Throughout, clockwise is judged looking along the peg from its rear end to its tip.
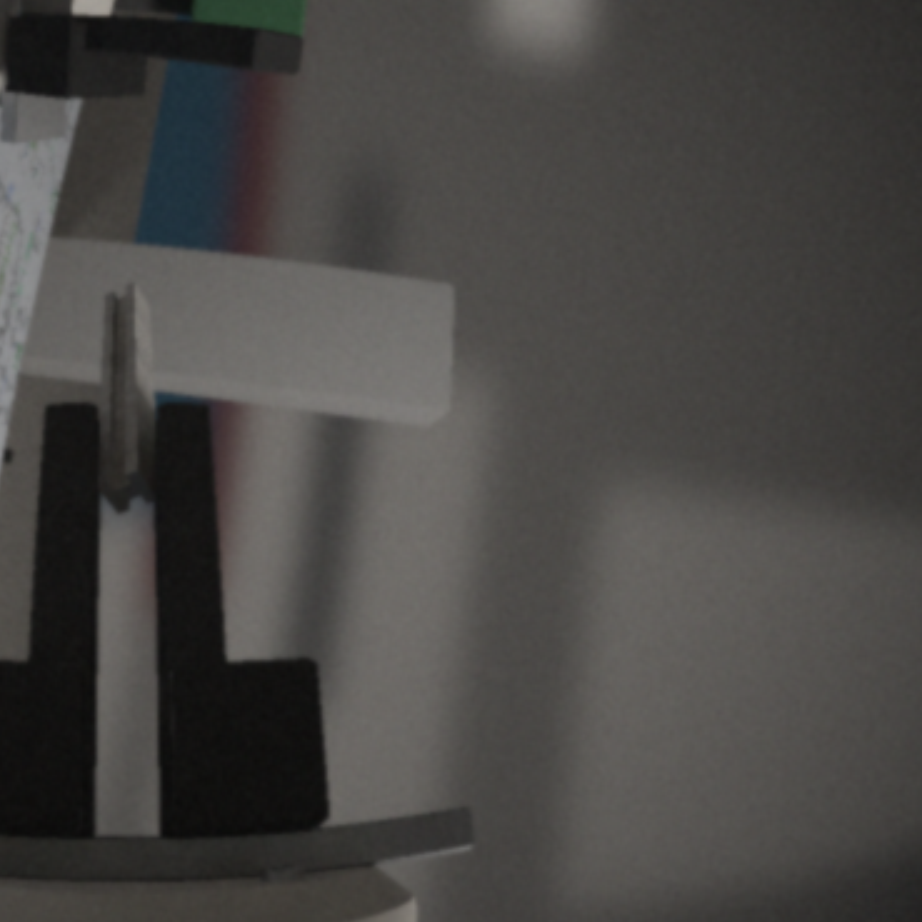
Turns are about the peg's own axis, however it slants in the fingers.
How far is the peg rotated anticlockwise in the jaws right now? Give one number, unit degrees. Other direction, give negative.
28
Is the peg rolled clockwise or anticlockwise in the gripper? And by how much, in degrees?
28° anticlockwise
